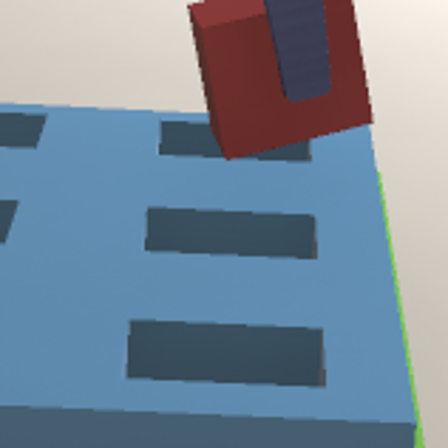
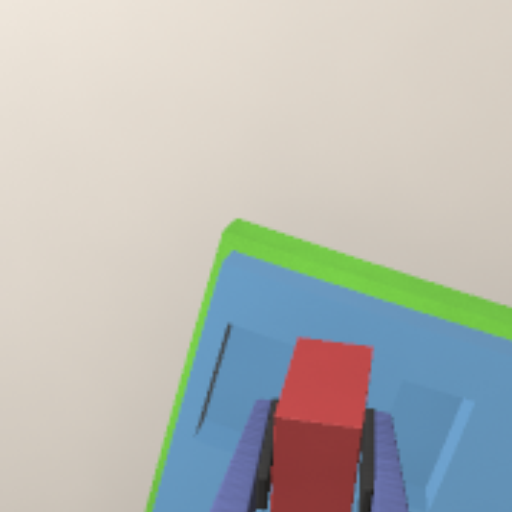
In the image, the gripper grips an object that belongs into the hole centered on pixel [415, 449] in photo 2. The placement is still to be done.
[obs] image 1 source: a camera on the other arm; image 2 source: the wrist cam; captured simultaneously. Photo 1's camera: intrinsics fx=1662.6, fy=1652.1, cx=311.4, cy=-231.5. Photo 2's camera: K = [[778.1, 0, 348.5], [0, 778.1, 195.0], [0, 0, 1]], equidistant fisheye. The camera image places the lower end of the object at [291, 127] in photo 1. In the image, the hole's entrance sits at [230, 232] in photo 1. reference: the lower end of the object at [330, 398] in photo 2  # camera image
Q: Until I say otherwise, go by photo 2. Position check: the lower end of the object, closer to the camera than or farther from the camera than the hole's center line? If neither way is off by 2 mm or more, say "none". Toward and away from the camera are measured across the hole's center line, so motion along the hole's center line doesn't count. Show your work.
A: Photo 2: leading end at [330, 398], hole at [415, 449]
Photo 1: leading end at [291, 127], hole at [230, 232]
Let g be the gap along the axis, d the offset away from photo 2's camera, and s the offset to the right in photo 2
s ≈ -20.1 mm
In photo 2 it looks -12.7 mm out along the axis: 0.46 g + 0.88 d + 0.1 s = -12.7
In photo 1 it looks 21.2 mm out along the axis: 0.9 g - 0.14 d - 0.42 s = 21.2
Solving: g = 11.4 mm, d = -18.1 mm
Answer: Closer

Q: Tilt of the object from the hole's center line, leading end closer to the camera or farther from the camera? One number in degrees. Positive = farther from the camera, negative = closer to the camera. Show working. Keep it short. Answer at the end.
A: Leading end at [330, 398]
20 mm back along its center line: [318, 456]
If it were straight, that would be at [323, 438]
The difference has a component of 19.5 px farther from the camera
At about 4.39 px/mm, that's 19.5 / 4.39 = 4.4 mm
Its tail end leans asin(4.4 / 20) = 13° that way, so its leading end points closer to the camera
Answer: -13

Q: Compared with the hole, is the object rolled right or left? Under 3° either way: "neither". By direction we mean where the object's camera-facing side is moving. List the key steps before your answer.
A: Across its leading end, its midline runs from [294, 393] to [366, 403]
Matched to the hole, that would run from [295, 387] to [364, 409]
So it's rolled about 12° left
Answer: Left

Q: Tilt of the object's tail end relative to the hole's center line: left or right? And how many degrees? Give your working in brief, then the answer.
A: Leading end at [330, 398]
20 mm back along its center line: [318, 456]
If it were straight, that would be at [323, 438]
The difference has a component of 5.6 px left
At about 5.01 px/mm, that's 5.6 / 5.01 = 1.1 mm
Its tail end leans asin(1.1 / 20) = 3° that way, so its leading end points right
Answer: Left, 3°

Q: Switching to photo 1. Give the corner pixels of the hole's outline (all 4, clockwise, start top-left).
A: [146, 206], [315, 215], [318, 259], [139, 250]

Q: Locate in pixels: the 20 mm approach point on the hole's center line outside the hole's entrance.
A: [236, 133]

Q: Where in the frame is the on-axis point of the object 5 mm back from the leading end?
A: [287, 104]

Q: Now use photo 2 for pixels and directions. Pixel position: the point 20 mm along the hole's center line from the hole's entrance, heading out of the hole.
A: [419, 489]

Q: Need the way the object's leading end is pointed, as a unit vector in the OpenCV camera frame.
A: [0.10, -0.36, 0.93]

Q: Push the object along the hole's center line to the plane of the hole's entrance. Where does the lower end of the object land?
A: [333, 379]

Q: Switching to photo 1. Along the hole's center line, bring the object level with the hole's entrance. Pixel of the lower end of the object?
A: [287, 180]

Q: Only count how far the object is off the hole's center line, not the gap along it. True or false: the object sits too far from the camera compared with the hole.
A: True
